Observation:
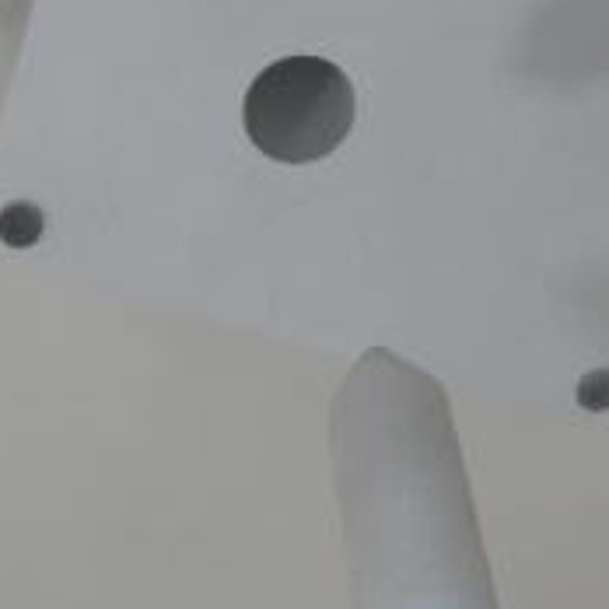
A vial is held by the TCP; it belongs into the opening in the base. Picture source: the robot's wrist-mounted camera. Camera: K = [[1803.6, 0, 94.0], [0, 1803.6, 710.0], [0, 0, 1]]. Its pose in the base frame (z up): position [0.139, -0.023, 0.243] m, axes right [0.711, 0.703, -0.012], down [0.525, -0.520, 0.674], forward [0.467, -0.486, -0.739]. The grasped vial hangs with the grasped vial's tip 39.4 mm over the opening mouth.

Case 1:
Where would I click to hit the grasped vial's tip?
(376, 358)

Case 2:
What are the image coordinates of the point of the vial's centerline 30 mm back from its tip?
(410, 536)

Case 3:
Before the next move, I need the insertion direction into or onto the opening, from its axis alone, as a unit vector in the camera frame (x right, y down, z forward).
[0.01, -0.67, 0.74]

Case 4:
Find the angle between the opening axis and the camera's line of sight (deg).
25°

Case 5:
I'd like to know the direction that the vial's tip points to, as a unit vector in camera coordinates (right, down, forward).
[0.01, -0.67, 0.74]

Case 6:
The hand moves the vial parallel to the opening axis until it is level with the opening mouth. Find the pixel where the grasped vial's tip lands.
(341, 181)

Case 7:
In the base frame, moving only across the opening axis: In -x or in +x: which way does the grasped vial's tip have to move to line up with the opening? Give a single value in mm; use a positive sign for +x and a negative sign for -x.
-10.1

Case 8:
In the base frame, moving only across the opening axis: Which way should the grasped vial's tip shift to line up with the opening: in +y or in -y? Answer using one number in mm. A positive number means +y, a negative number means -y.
+2.1

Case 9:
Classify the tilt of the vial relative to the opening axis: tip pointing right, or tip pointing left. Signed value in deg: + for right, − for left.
0

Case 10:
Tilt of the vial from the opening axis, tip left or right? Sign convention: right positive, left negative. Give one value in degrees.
0

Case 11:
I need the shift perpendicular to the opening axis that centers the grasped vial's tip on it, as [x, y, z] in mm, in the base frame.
[-10.1, 2.1, 0.0]

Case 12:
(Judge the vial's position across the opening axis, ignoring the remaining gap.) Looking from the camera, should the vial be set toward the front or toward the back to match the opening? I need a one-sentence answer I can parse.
It should be set toward the front.

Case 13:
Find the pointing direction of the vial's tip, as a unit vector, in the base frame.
[0.00, 0.00, -1.00]

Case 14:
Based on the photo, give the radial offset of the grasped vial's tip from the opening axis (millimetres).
10.3 mm
